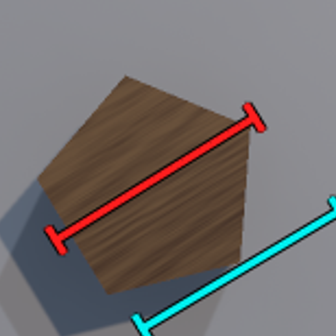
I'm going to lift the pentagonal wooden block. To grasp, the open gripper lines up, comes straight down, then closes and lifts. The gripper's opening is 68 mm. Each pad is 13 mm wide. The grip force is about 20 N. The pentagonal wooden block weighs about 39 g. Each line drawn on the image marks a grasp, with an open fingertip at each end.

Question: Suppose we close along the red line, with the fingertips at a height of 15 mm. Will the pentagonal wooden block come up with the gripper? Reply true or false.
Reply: true
